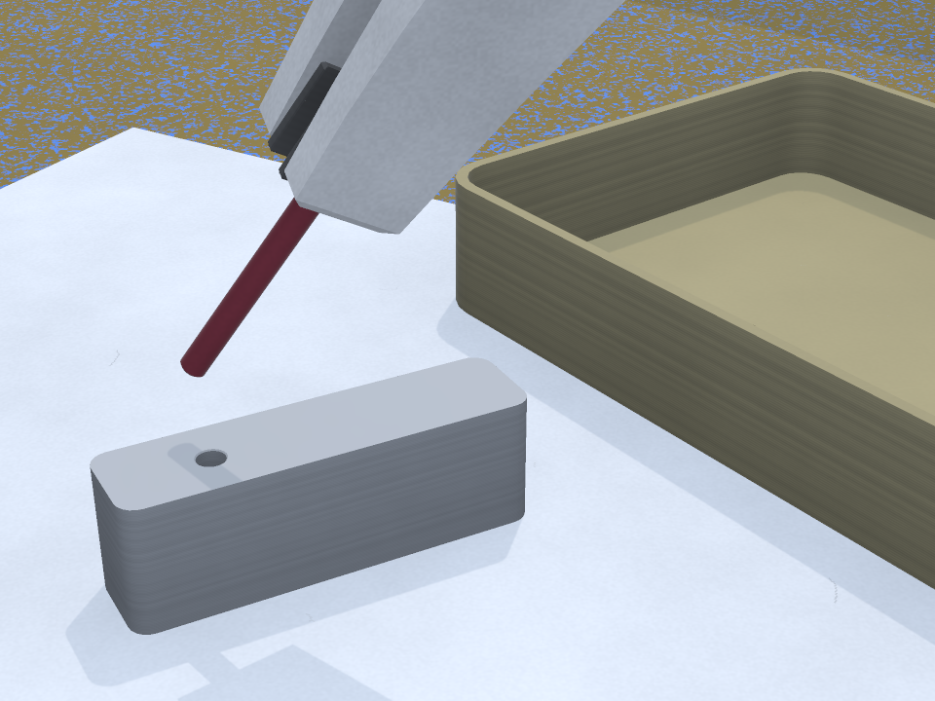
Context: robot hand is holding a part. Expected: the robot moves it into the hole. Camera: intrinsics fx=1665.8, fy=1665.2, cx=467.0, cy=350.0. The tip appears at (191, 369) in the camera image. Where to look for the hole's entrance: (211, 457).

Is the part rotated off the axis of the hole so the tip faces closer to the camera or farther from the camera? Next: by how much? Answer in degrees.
12° farther
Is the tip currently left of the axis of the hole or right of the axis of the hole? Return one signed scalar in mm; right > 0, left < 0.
-1.8
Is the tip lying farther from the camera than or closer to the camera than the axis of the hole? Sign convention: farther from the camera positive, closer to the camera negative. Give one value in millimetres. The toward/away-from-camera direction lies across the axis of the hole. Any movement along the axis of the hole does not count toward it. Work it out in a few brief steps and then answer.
Tip at (191, 369), hole at (211, 457)
Gap along the axis ≈ 11.3 mm
Pushed straight in, it lands at (197, 430)
Its miss has a component of 28.7 px farther from the camera
Scale that way ≈ 3.27 px/mm
Offset = 28.7 / 3.27 = 8.8 mm
=> 8.8
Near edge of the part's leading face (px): (190, 375)
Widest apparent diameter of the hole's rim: 31 px
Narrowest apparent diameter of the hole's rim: 16 px
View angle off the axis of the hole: 58°
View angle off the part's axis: 57°
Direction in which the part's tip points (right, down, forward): [-0.56, 0.69, 0.46]
